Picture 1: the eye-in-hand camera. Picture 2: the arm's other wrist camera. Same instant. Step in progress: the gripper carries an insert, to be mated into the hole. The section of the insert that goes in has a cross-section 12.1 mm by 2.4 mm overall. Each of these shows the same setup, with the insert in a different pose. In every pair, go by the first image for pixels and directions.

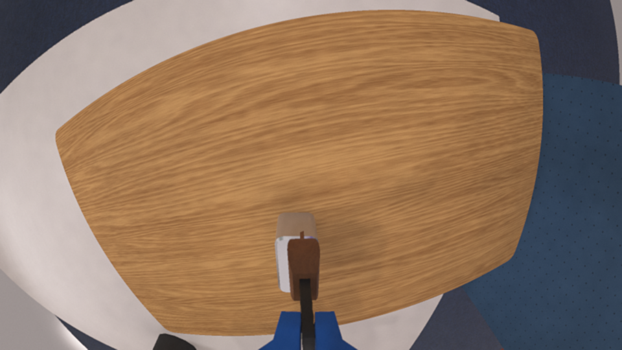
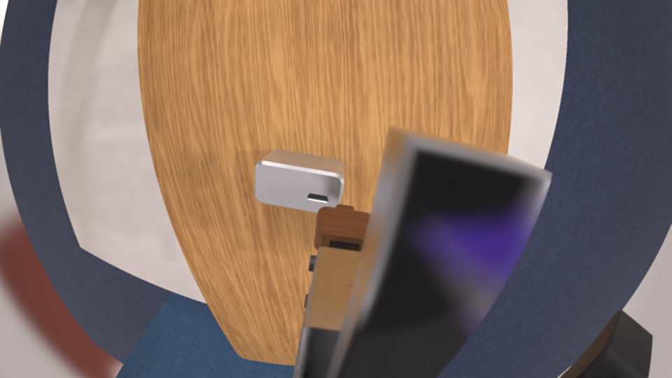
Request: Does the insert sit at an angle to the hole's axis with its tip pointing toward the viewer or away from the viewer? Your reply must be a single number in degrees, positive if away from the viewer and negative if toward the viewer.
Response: 0
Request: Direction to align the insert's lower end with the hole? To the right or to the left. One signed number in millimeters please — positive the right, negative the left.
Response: -1.4
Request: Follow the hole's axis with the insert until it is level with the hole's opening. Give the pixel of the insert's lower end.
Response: (301, 234)

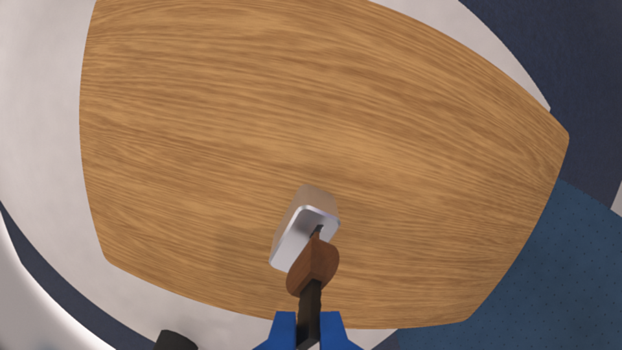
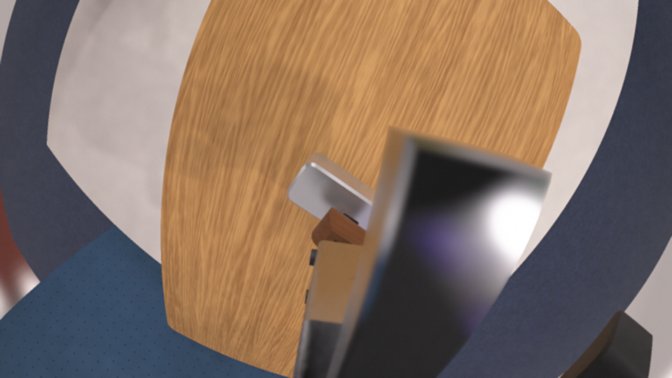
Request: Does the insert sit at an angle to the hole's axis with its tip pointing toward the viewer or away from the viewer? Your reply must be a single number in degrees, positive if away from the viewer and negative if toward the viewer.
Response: 0
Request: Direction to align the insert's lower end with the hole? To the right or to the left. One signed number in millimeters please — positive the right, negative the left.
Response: +2.0
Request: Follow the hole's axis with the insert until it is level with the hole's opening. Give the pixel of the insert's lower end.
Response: (313, 237)
